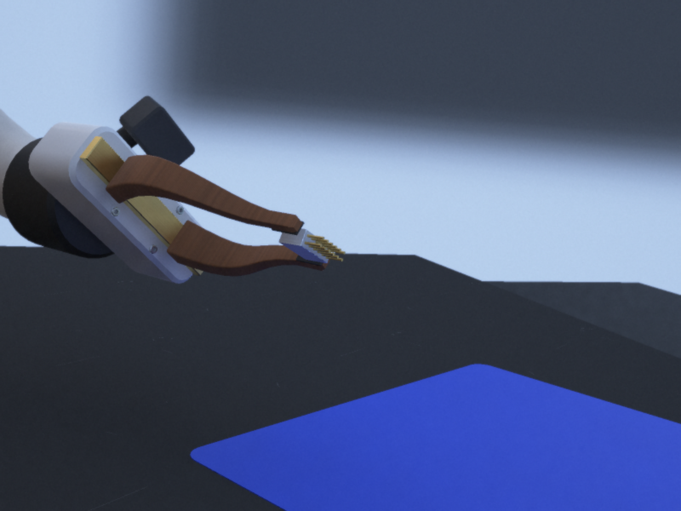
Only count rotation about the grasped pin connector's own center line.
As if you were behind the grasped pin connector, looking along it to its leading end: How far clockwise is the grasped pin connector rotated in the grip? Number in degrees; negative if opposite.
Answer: 14

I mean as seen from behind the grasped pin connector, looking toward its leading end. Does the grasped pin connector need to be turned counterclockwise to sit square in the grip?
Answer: Yes
